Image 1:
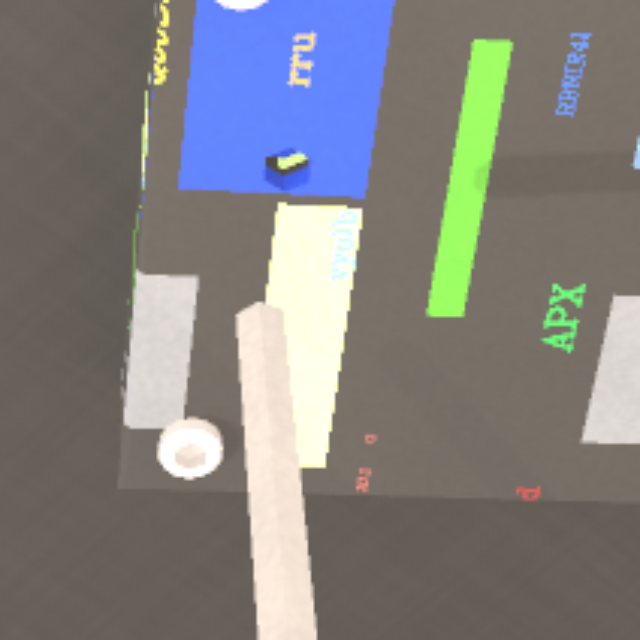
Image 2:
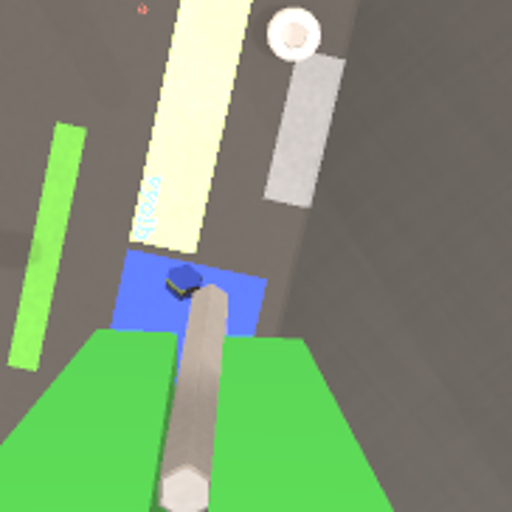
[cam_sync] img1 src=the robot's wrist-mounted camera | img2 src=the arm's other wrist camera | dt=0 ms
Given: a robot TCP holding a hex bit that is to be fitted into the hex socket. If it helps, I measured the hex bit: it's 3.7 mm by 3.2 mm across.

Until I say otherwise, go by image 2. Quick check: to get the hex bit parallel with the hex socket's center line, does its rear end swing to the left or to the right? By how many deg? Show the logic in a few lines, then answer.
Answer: Tip at [210, 302]
50 mm back along its center line: [187, 476]
If it were straight, that would be at [196, 504]
The difference has a component of 8.1 px to the left
At about 15.97 px/mm, that's 8.1 / 15.97 = 0.5 mm
Its rear end leans asin(0.5 / 50) = 1° that way, so its tip points to the right
Answer: Right, 1°
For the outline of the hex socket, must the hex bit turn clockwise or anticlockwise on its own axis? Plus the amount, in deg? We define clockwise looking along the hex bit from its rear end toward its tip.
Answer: Clockwise, 10°
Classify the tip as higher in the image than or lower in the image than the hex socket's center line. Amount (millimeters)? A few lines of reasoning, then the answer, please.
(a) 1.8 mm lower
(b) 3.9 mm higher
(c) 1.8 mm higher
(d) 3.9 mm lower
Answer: Tip at [210, 302], hex socket at [183, 282]
Gap along the axis ≈ 14.8 mm
Pushed straight in, it lands at [212, 264]
Its miss has a component of 17.4 px toward the top of the picture
Scale that way ≈ 9.77 px/mm
Offset = 17.4 / 9.77 = 1.8 mm
Answer: c
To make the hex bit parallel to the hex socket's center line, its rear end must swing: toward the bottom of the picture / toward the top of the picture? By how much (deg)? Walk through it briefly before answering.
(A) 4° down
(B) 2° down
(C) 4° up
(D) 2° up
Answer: Tip at [210, 302]
50 mm back along its center line: [187, 476]
If it were straight, that would be at [196, 504]
The difference has a component of 28.2 px toward the top of the picture
At about 14.91 px/mm, that's 28.2 / 14.91 = 1.9 mm
Its rear end leans asin(1.9 / 50) = 2° that way, so its tip points toward the bottom of the picture
Answer: B
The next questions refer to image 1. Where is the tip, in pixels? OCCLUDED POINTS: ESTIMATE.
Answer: [260, 320]
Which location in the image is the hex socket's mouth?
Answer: [287, 170]
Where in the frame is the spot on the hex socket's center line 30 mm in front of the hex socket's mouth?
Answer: [315, 449]
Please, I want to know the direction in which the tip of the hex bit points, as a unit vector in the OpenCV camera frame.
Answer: [-0.11, -0.46, 0.88]
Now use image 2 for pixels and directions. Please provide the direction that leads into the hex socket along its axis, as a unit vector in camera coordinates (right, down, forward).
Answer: [-0.08, -0.25, 0.96]
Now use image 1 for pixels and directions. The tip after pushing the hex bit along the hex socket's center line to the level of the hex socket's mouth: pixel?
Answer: [252, 195]
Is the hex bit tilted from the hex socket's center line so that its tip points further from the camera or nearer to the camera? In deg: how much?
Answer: Nearer, 2°
